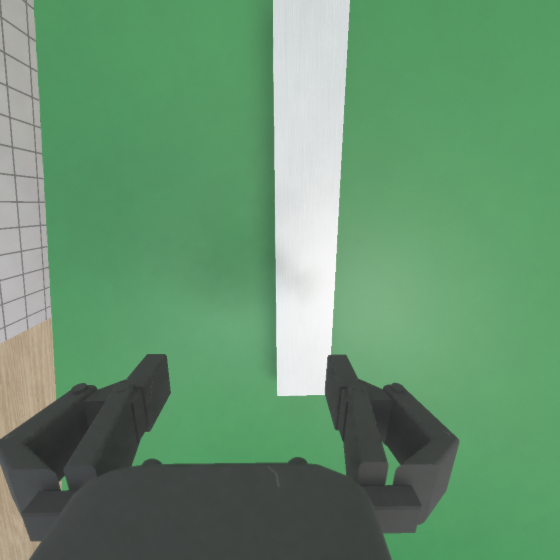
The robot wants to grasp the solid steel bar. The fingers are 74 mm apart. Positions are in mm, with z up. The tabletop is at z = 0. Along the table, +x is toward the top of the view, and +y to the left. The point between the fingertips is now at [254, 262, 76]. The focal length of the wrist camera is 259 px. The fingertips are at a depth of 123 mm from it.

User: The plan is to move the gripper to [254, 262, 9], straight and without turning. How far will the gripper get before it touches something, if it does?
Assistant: About 58 mm
